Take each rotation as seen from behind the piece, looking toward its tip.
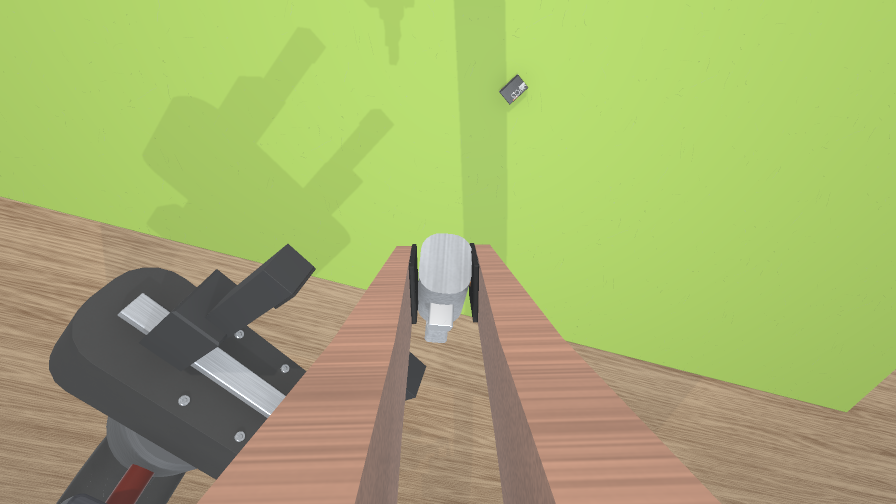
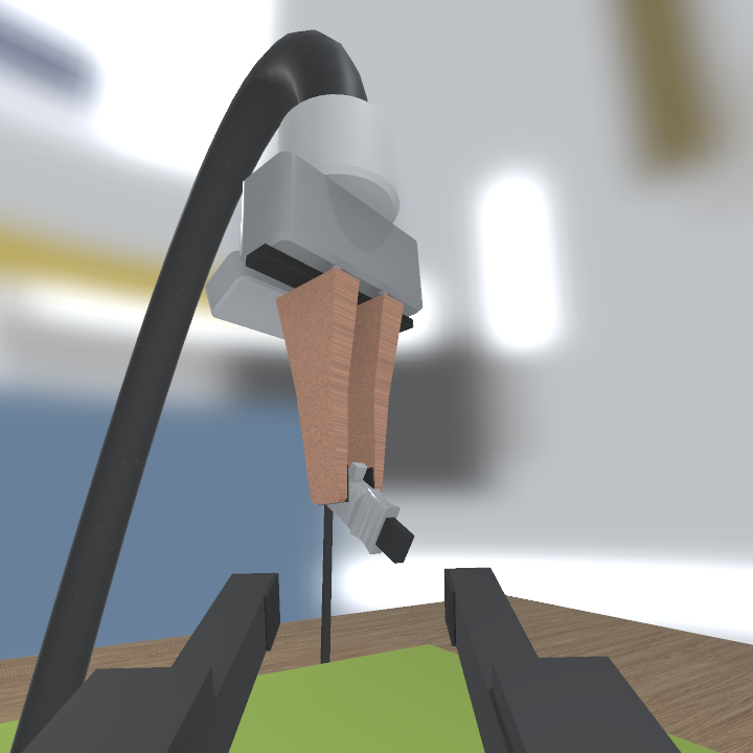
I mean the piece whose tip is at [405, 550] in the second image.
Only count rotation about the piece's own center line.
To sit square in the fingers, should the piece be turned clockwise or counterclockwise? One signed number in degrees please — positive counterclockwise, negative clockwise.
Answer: 5
